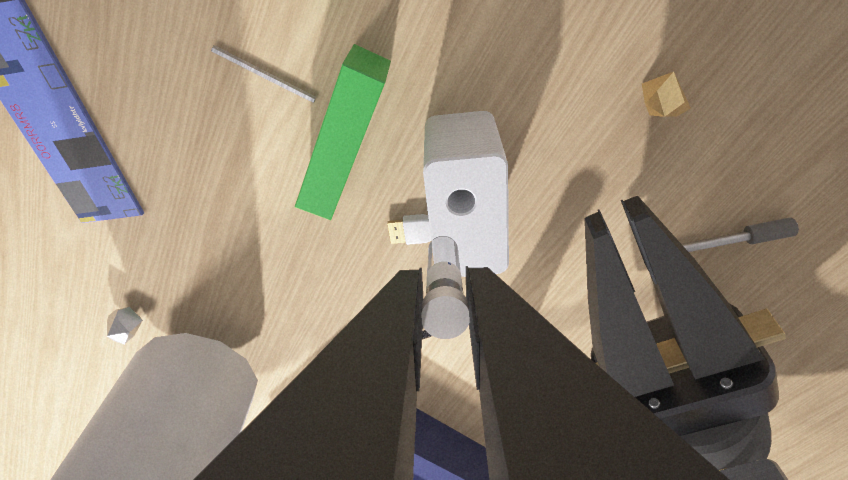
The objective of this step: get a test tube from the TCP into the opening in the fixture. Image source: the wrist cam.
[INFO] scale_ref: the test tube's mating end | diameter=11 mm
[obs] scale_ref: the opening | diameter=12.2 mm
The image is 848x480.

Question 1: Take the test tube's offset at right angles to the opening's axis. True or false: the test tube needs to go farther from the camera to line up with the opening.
True

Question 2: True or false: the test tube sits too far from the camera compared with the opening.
False

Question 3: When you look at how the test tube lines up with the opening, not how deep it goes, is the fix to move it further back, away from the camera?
Yes

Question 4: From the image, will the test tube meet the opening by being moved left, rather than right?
No

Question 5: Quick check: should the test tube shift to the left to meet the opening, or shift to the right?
It should shift to the right.

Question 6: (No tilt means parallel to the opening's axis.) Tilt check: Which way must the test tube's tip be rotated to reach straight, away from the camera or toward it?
The tip must be rotated 14° toward the camera.
